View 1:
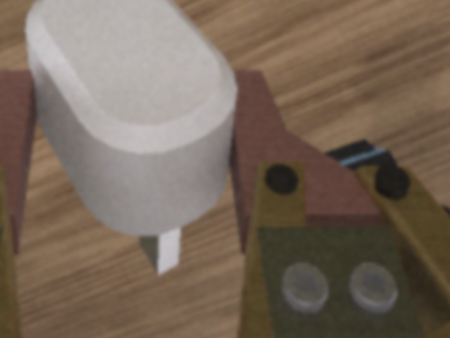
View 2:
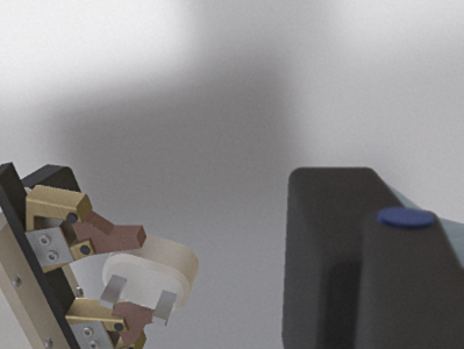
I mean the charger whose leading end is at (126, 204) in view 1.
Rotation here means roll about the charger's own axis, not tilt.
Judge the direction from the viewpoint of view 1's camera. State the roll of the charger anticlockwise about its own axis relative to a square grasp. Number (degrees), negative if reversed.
30
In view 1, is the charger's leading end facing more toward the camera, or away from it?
away
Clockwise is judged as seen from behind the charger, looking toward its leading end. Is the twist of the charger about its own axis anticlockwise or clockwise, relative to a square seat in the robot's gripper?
anticlockwise
